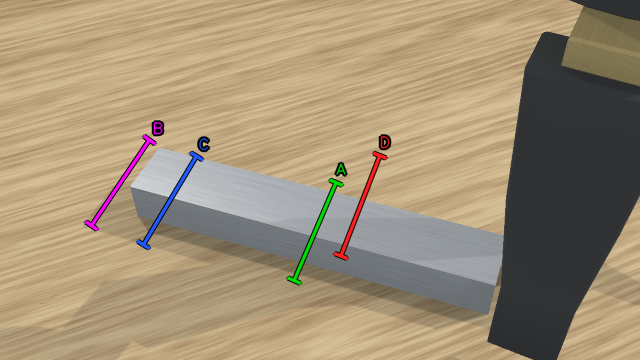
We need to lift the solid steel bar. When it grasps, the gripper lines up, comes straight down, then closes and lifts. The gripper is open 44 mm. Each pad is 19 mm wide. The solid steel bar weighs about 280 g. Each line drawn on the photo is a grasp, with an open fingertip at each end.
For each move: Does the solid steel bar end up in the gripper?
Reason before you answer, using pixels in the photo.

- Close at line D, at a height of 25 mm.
Open fingertips: (340, 255) and (379, 155)
Way in: clear.
Between the pads: nothing. They close 11 mm short of it.
Answer: No.
